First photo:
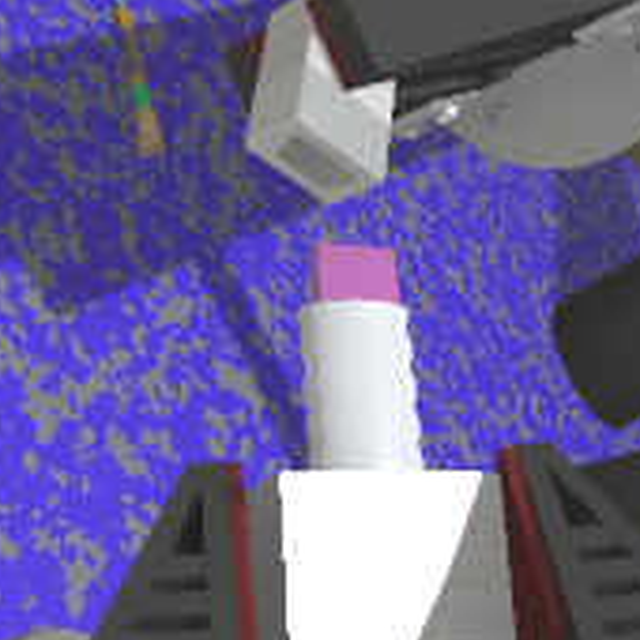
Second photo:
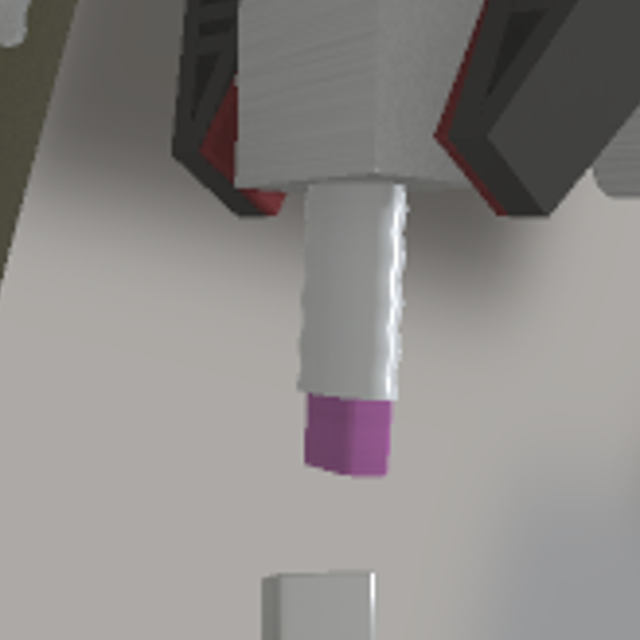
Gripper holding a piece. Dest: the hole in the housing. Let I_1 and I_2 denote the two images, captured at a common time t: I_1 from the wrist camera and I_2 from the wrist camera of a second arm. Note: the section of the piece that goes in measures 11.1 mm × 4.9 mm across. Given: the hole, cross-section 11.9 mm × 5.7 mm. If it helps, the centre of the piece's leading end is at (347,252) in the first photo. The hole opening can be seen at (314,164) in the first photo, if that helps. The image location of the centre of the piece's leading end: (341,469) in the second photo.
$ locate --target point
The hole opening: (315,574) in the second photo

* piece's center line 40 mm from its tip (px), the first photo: (375,569)
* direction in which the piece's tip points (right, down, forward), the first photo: [-0.03, -0.90, 0.44]
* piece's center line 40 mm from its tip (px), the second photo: (357,92)
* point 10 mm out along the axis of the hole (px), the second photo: (314,484)
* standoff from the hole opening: 11 mm
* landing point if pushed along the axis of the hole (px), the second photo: (343,572)
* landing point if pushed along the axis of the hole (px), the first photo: (357,182)

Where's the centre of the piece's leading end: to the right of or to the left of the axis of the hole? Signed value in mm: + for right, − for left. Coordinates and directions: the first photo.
6

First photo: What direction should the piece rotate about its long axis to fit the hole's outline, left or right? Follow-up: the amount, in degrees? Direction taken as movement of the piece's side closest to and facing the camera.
right, 23 degrees

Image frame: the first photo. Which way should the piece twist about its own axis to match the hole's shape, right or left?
right

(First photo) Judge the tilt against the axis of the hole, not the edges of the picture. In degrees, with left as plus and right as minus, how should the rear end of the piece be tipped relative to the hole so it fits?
+13°

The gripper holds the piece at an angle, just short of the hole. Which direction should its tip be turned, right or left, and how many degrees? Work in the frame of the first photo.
Right, 13 degrees

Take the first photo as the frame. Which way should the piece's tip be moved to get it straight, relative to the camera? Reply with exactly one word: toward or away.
away

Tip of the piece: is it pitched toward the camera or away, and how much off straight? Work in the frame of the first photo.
Toward, 9°

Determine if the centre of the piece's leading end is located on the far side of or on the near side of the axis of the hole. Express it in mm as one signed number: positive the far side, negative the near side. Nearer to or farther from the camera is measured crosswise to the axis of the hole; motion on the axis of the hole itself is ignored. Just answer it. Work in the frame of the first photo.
2

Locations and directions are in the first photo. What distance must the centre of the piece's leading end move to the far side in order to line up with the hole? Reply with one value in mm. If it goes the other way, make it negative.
-2

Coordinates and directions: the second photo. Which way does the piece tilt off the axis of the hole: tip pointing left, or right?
left

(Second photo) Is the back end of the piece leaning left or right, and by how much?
Right, 5°
